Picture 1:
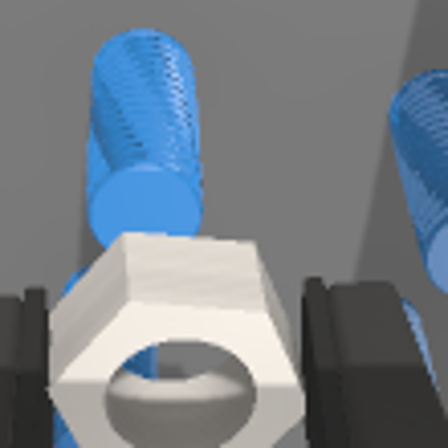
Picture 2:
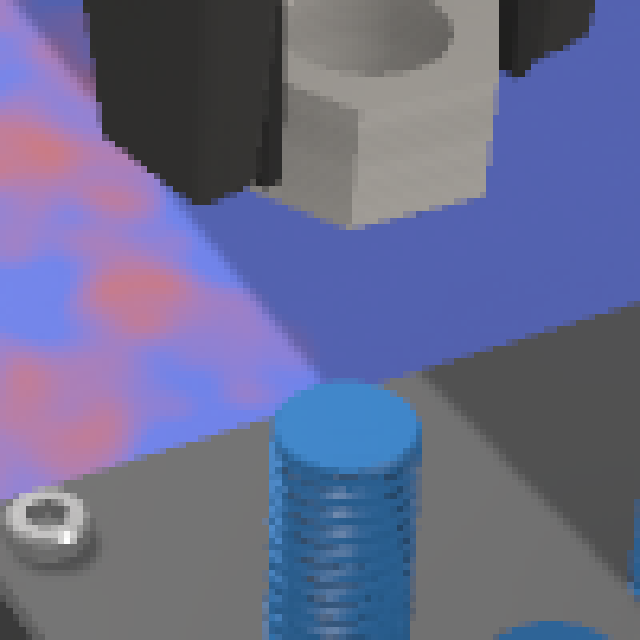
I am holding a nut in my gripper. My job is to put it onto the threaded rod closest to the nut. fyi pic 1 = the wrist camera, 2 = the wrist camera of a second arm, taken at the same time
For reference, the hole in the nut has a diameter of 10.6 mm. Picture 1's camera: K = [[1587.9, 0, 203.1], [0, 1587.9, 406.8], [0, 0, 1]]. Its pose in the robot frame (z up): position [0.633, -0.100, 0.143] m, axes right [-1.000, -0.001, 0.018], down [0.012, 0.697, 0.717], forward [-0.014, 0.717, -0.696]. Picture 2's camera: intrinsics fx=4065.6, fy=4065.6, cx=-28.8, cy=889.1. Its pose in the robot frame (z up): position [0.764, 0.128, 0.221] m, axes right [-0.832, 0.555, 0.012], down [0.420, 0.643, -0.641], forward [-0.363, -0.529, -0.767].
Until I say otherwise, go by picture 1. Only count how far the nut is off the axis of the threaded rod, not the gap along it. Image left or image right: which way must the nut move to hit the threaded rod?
Image left
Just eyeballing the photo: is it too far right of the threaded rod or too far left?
It's too far right.
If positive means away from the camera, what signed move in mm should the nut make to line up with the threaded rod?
+2.7 mm
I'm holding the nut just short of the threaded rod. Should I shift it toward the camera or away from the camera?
I should shift it away from the camera.
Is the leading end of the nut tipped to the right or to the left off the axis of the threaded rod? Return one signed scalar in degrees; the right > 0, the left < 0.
-2.9
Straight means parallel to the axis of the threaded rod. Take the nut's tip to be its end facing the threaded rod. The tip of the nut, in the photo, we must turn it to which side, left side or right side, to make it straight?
right
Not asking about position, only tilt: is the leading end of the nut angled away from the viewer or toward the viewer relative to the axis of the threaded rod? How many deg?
toward, 0.2°
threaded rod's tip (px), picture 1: (145,216)
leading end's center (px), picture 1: (171,325)
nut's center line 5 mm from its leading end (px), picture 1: (176,368)
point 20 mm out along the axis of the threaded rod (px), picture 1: (147,365)
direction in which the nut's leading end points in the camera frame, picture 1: [-0.09, -0.64, 0.76]
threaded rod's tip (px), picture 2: (346,424)
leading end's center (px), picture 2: (354,149)
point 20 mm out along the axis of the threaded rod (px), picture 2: (357,164)
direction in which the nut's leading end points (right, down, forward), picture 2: [-0.01, 0.73, 0.68]
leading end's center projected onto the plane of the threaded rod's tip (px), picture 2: (344,392)
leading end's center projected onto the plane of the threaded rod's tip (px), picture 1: (167,187)
